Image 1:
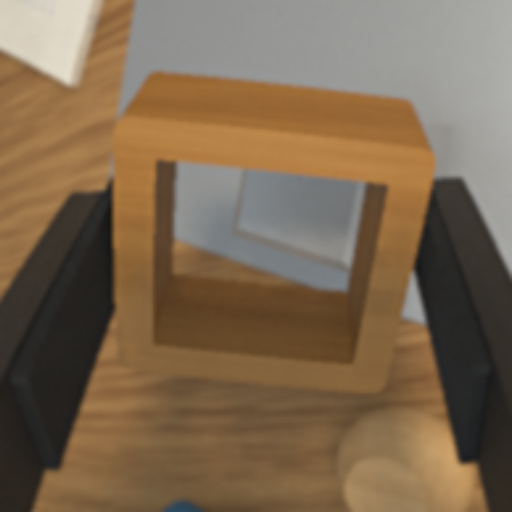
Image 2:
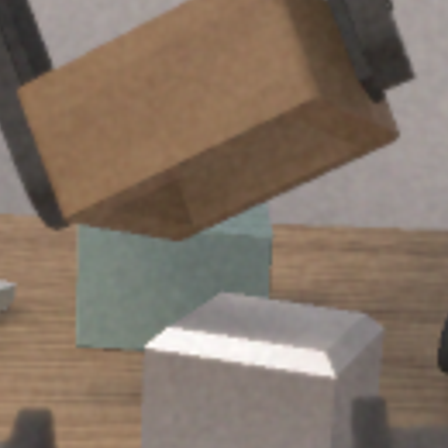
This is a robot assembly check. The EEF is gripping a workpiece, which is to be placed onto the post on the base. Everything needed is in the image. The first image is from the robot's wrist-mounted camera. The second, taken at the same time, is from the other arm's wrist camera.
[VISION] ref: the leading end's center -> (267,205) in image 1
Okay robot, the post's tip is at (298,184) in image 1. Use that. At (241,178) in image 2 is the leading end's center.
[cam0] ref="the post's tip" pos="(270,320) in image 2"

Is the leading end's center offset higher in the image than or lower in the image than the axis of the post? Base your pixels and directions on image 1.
Lower

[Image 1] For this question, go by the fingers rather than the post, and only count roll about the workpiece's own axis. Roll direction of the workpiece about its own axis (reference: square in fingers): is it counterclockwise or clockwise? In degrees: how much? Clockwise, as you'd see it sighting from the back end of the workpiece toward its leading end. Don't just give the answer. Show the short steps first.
Across its leading end, its midline runs from (141,191) to (393,218)
Square in the fingers, that would run from (143,209) to (395,200)
So it's rolled about 9° clockwise
=> Clockwise, 9°

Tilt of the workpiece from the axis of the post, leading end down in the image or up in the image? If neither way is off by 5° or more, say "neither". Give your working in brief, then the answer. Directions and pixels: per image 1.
Leading end at (267,205)
10 mm back along its center line: (263,246)
If it were straight, that would be at (220,214)
The difference has a component of 39.2 px down in the image
At about 9.09 px/mm, that's 39.2 / 9.09 = 4.3 mm
Its back end leans asin(4.3 / 10) = 25° that way, so its leading end points up in the image
=> Up

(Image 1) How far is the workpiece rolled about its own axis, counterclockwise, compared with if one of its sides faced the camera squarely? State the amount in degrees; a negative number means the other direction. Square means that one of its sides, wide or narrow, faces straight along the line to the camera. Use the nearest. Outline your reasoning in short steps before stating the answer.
Across its leading end, its midline runs from (141,191) to (393,218)
Square to the camera, that would run from (141,192) to (393,217)
So it's rolled about 1° clockwise
=> -1

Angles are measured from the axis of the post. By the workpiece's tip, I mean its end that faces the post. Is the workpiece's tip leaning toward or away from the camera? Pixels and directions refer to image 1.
It's leaning away from the camera.

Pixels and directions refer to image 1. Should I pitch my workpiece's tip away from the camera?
No.

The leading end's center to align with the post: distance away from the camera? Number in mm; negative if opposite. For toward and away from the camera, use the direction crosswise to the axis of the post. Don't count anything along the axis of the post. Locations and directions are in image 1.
4.1
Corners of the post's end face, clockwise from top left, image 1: (256,110), (367,136), (342,261), (237,228)
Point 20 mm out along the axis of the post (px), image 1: (218,197)
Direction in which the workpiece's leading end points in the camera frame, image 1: [-0.03, -0.47, 0.88]
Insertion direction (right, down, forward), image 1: [0.45, -0.12, 0.89]
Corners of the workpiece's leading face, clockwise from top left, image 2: (60,223), (319,98), (404,138), (178,243)
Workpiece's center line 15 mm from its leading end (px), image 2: (194,54)
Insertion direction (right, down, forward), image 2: [-0.08, 0.92, 0.37]
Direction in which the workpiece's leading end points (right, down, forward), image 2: [0.35, 0.93, -0.03]
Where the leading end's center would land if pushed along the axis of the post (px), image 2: (233,314)
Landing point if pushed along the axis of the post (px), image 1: (325,193)
